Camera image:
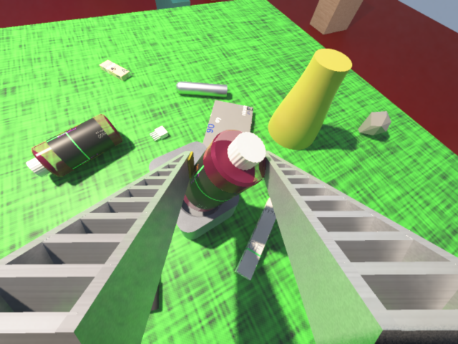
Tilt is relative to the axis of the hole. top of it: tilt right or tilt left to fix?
left
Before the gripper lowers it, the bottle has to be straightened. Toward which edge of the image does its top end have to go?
Left
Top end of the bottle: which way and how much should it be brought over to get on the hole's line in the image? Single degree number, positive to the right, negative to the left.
-19.4°
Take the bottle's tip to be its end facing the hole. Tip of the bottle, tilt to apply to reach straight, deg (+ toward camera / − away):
6.3°
